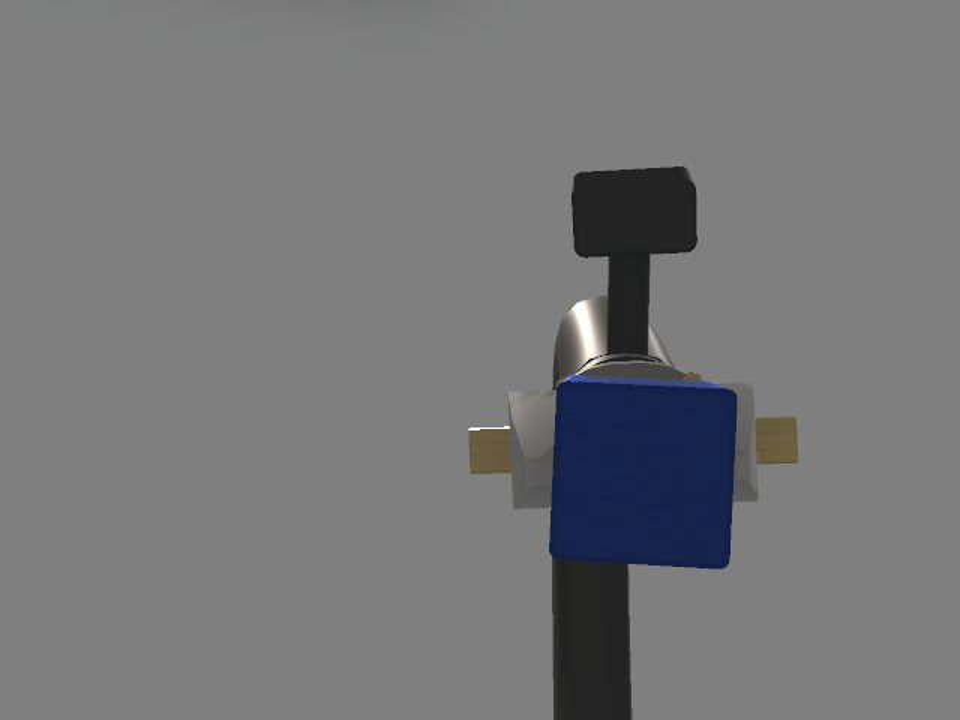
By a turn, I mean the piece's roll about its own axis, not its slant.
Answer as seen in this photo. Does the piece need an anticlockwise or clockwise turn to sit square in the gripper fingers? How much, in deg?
anticlockwise, 5°

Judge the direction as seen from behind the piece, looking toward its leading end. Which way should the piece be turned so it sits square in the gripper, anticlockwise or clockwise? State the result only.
clockwise
